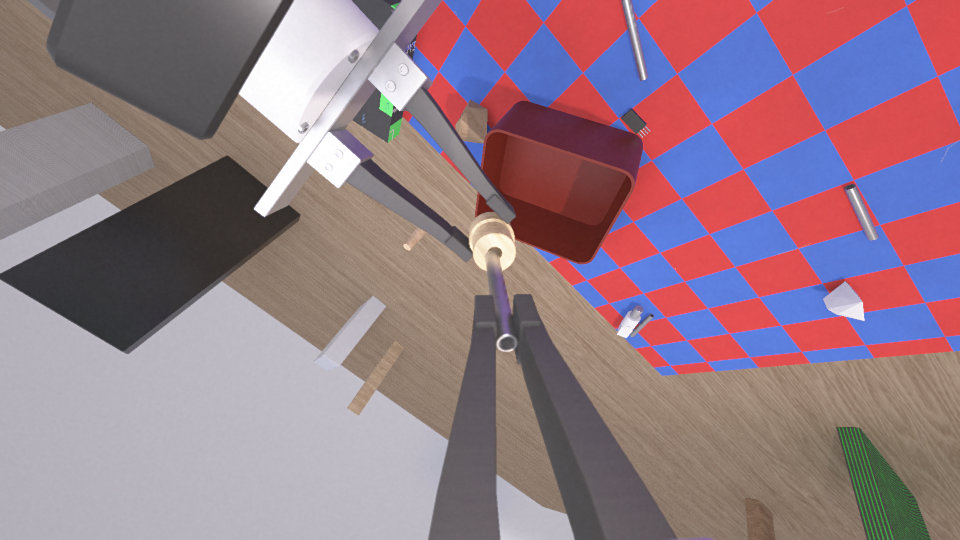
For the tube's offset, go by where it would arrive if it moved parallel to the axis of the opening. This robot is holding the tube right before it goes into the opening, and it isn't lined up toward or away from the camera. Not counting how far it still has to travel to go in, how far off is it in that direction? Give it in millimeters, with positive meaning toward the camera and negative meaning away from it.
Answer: -1.3 mm

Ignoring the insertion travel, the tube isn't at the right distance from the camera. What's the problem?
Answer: It's too far from the camera.

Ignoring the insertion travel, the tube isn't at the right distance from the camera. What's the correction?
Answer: Bring it closer to the camera.

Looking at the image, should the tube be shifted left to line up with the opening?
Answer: No

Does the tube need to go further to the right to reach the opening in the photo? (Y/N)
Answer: Y

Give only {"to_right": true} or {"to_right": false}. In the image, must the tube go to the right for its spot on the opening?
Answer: {"to_right": true}
